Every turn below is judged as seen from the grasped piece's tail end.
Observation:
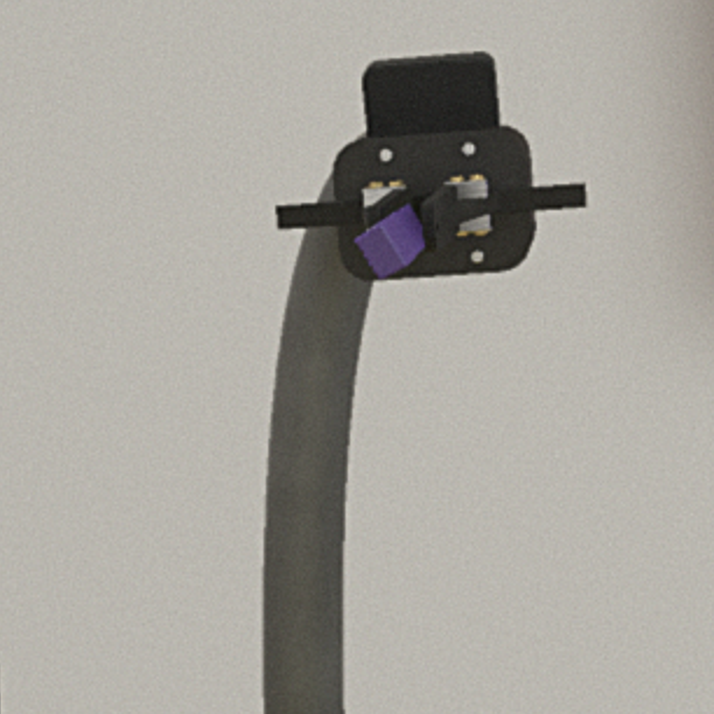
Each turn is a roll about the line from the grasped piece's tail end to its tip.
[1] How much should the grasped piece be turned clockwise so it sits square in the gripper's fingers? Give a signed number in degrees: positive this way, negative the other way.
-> -27
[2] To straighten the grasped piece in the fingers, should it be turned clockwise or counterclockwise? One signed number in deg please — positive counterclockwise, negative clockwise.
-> 27
